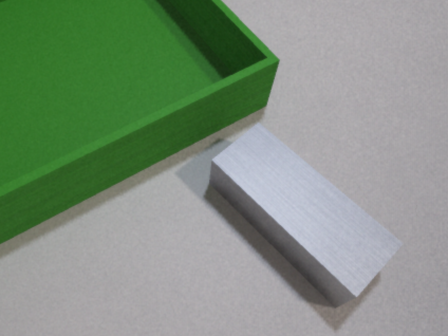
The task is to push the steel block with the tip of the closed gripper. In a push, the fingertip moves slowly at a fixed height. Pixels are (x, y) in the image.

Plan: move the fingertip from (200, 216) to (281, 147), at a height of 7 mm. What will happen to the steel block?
It slides, and turns clockwise by about 55° (seen from above).
